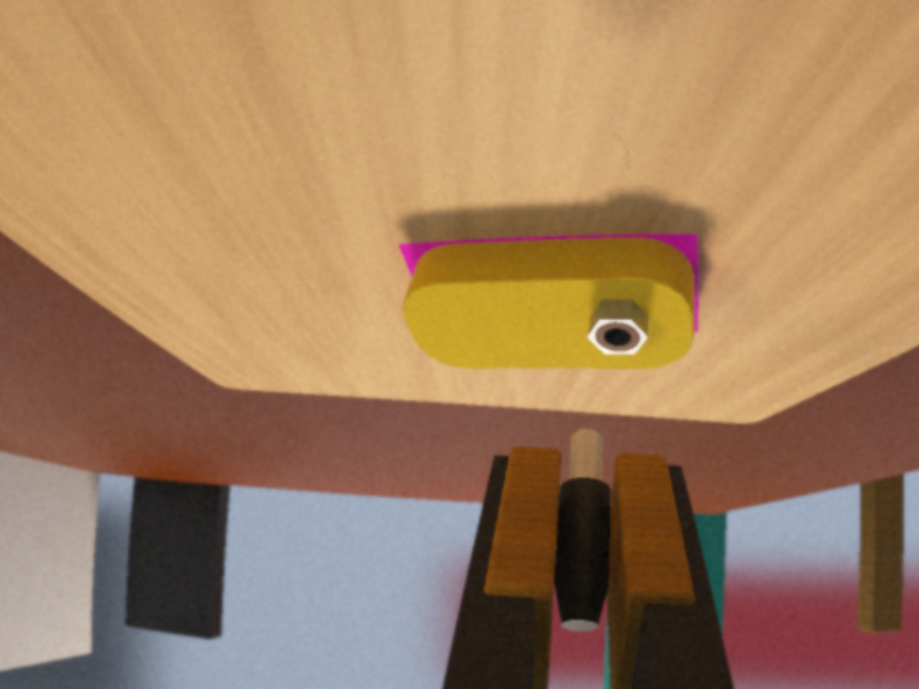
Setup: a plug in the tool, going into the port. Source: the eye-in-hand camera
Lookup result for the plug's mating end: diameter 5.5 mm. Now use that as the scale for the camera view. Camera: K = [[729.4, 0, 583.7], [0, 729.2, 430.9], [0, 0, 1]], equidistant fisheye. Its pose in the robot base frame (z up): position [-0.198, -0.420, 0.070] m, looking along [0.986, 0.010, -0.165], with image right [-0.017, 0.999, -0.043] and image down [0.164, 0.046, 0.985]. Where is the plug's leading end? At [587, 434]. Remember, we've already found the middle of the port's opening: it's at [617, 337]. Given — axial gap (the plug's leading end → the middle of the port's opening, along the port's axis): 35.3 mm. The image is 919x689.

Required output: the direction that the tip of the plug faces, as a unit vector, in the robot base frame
[0.39, 0.00, -0.92]

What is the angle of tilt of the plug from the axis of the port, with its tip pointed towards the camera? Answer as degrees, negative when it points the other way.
0

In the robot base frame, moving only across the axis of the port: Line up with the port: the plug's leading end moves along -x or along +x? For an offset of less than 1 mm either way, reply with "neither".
+x

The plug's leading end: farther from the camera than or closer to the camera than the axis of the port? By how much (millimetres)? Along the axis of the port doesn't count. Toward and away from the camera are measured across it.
closer, 14.6 mm

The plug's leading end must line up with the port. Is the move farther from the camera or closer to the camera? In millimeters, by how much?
farther, 14.6 mm

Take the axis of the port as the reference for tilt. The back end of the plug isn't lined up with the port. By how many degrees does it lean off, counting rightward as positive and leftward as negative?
+4°

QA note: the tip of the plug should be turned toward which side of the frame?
Right

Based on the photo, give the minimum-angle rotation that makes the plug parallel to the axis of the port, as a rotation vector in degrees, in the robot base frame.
[3, 0, 1]

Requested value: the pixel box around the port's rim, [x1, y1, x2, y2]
[603, 328, 631, 346]

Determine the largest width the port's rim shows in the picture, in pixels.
28 px

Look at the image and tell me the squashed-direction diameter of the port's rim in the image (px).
18 px

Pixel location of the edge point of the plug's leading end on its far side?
[586, 440]

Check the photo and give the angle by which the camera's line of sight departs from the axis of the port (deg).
50°

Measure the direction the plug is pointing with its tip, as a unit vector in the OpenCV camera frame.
[0.04, -0.84, 0.54]

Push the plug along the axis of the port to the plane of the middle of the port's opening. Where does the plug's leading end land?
[604, 289]

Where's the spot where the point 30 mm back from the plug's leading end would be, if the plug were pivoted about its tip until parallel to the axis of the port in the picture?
[568, 595]
